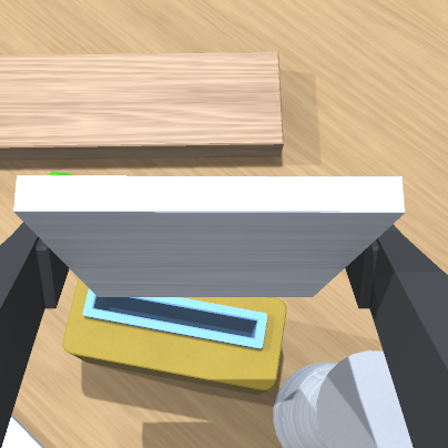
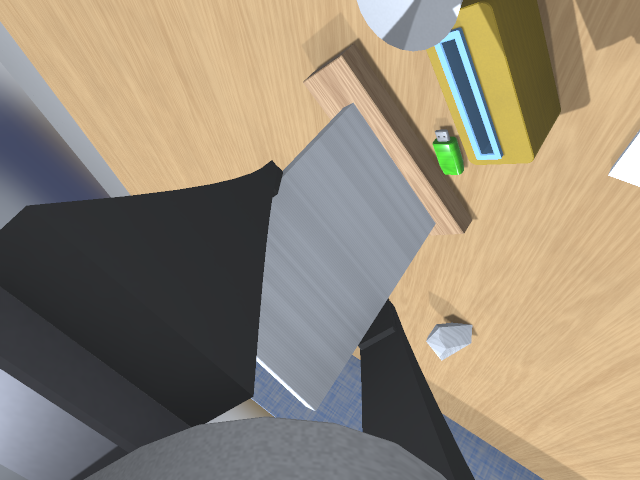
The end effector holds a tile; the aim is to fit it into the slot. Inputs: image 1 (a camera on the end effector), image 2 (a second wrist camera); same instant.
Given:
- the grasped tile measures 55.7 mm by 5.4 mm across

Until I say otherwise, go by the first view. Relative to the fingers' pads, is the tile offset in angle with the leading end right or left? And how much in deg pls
left, 1°

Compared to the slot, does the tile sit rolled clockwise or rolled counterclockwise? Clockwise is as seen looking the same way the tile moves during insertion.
counterclockwise

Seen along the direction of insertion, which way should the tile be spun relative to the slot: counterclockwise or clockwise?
It should be spun clockwise.

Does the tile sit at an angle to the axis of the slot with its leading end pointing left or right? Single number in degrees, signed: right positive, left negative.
-1

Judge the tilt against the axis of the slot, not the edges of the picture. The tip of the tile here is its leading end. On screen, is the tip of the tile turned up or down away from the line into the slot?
up

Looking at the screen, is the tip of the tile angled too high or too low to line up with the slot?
Too high

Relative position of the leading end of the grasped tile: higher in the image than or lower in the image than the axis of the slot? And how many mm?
lower, 2.0 mm

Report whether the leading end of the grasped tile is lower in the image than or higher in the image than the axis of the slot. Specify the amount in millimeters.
lower, 2.0 mm
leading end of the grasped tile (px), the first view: x=205, y=287
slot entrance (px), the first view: x=175, y=314
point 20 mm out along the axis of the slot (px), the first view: x=172, y=304
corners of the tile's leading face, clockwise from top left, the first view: x=98, y=276, x=311, y=277, x=312, y=297, x=97, y=297
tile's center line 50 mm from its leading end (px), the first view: x=207, y=243
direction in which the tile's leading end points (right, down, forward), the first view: [-0.01, 0.28, 0.96]
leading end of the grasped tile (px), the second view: x=392, y=168
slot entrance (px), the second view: x=468, y=102
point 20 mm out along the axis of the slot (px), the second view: x=448, y=130
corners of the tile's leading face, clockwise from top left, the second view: x=343, y=107, x=353, y=102, x=436, y=223, x=425, y=224
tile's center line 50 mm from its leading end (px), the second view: x=313, y=269
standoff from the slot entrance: 57.7 mm
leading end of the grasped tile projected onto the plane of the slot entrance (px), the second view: x=461, y=80
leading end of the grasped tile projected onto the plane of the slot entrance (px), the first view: x=205, y=320

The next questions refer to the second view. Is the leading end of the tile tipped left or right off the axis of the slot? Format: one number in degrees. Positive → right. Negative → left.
0
